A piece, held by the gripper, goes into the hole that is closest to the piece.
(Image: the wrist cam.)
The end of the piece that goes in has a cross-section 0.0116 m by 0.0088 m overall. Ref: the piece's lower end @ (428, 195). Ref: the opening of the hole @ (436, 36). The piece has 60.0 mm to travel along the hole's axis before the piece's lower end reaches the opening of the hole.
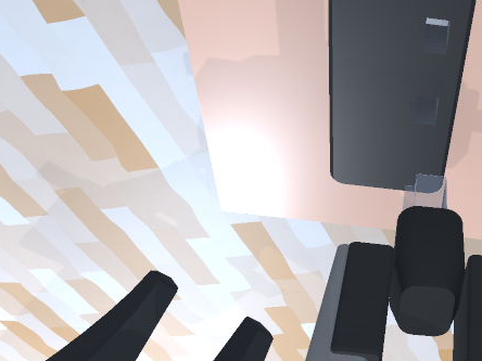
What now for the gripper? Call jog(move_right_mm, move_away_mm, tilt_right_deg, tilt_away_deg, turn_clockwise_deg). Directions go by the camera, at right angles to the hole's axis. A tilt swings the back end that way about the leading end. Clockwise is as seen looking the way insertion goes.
jog(-1.3, -1.3, -2, 14, 0)

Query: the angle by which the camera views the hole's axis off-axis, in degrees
35

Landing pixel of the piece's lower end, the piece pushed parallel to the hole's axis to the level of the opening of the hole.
(440, 40)

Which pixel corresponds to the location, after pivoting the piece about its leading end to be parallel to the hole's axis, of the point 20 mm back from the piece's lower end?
(422, 270)
